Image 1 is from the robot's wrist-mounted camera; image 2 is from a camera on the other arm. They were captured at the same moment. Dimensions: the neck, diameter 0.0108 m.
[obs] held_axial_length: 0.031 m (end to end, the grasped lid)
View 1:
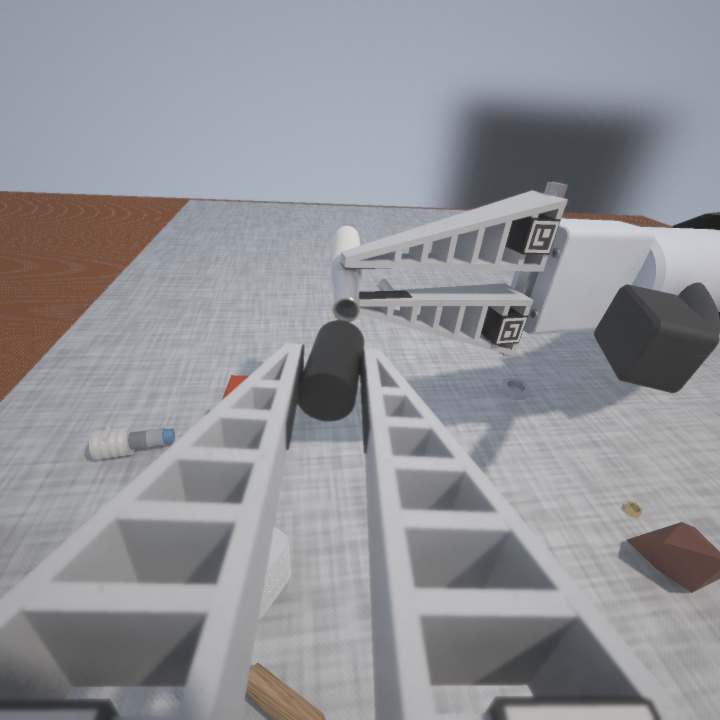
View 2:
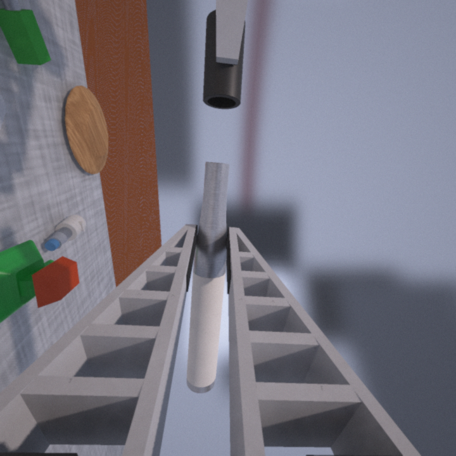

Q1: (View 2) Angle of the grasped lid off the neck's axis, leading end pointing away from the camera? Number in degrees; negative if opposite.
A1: -6.4
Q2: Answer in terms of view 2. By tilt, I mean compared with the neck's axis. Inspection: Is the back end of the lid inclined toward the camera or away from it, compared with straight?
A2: The back end is inclined 6.4° away from the camera.
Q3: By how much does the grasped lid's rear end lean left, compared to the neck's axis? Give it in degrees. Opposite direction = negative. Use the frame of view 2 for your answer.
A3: 1.4
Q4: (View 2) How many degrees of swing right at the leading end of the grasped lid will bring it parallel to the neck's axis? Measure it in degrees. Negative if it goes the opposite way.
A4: -1.4
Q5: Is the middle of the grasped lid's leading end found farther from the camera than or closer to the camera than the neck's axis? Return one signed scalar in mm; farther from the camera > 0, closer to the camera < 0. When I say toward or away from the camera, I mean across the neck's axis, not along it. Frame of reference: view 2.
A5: 1.8
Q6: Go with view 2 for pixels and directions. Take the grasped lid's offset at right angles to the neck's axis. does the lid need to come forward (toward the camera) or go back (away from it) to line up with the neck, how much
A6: forward, 1.8 mm
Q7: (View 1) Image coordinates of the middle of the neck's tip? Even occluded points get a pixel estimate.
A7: (346, 310)
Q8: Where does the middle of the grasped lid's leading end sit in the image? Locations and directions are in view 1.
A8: (340, 341)
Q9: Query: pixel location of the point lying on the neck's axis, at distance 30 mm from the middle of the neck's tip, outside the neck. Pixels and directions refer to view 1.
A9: (345, 348)
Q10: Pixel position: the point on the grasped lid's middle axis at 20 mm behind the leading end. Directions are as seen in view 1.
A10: (331, 374)
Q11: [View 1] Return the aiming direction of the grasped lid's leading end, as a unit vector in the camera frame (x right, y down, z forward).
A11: [0.08, -0.52, 0.85]
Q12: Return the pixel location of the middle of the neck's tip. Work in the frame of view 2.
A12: (217, 162)
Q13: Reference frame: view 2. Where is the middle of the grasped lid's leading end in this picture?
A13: (221, 102)
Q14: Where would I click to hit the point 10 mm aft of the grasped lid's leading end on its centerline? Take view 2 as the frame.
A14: (223, 77)
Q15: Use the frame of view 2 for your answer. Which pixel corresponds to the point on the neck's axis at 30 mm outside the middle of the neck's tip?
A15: (223, 89)
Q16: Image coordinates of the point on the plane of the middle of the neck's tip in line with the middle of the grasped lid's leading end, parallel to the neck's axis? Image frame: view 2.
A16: (217, 162)
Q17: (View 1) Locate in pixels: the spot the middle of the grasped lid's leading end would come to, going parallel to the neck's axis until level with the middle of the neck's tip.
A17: (341, 310)
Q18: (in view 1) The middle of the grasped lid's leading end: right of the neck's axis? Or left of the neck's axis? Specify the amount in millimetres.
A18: 1.8 mm left
